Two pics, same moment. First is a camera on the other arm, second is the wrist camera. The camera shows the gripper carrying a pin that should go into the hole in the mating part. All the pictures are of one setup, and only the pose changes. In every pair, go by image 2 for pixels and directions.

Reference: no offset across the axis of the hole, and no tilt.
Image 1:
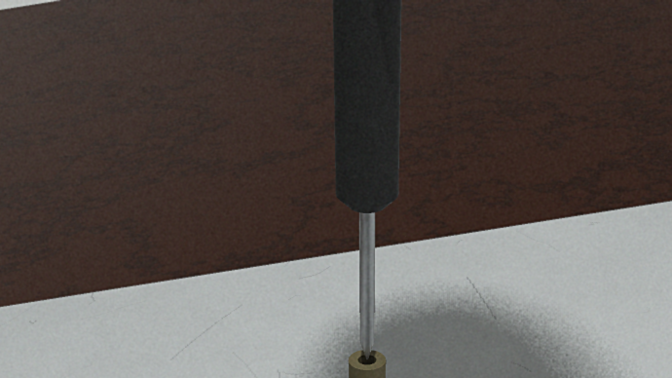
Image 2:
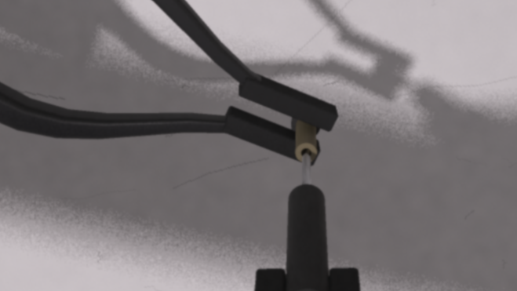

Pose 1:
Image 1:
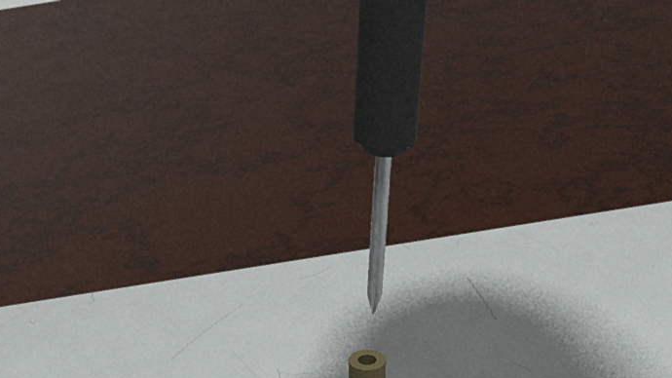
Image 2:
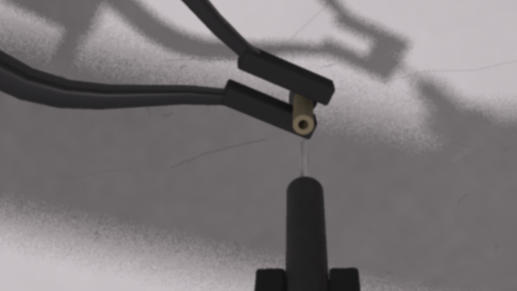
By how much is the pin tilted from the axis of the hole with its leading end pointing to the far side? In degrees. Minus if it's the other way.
-4
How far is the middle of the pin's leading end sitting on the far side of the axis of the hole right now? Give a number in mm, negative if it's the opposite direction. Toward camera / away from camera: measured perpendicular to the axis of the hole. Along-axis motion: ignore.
1.1

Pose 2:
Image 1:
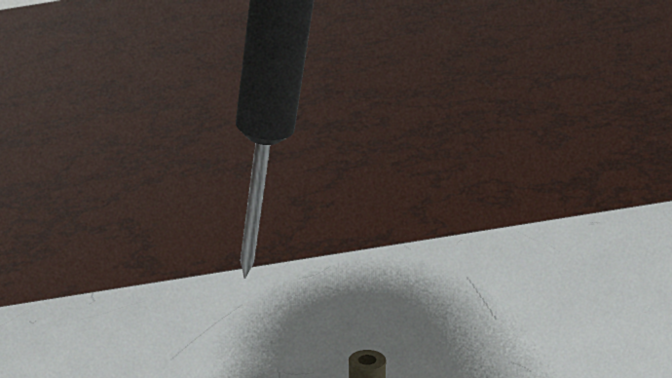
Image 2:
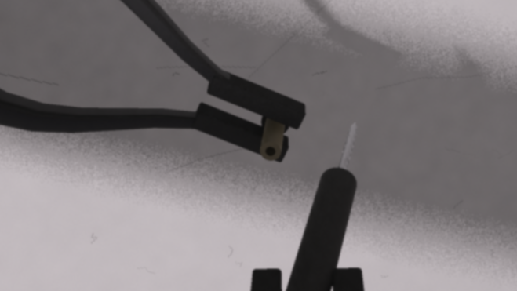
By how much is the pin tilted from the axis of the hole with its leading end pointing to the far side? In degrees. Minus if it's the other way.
-8
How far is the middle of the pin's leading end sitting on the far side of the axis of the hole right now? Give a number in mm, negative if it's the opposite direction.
-14.1

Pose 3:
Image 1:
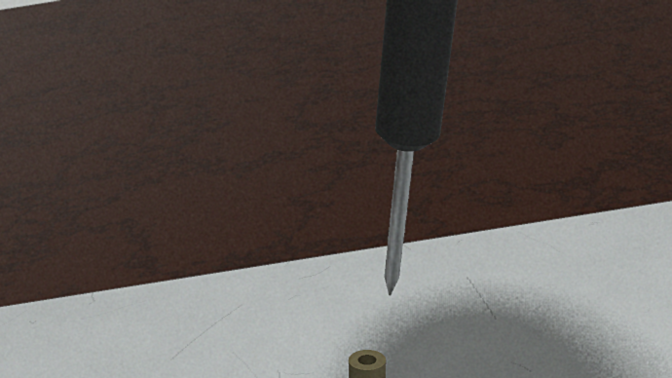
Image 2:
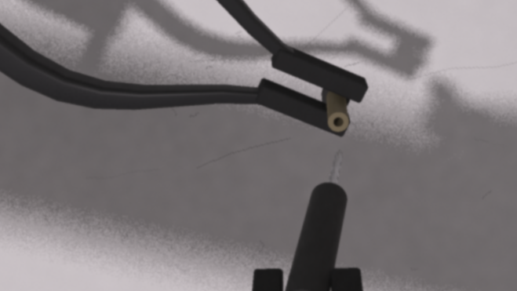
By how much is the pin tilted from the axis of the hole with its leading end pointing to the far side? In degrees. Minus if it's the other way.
0
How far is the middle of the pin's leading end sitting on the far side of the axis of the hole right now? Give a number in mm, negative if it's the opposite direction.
4.1

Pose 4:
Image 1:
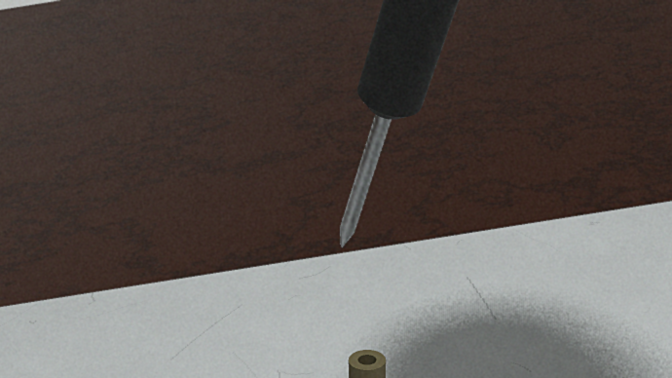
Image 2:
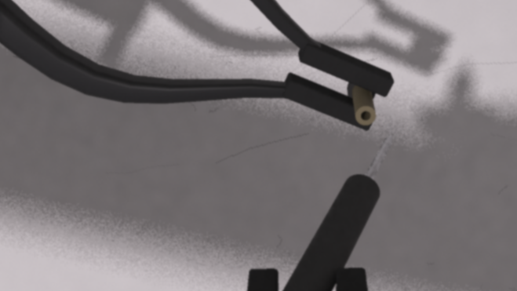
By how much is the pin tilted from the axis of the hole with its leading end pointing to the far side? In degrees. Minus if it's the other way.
-2
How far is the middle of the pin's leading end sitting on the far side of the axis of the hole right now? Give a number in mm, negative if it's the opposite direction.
-0.3

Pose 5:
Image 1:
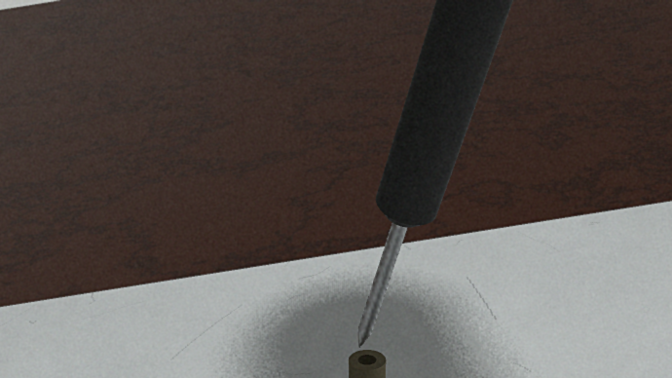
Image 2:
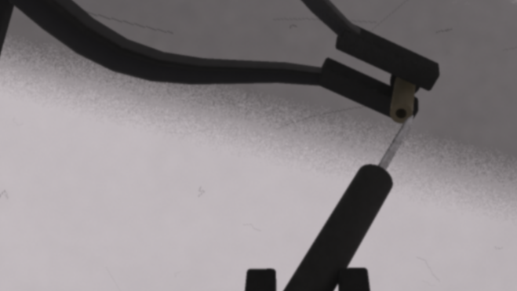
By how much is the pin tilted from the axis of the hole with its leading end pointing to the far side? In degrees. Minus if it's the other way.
-9
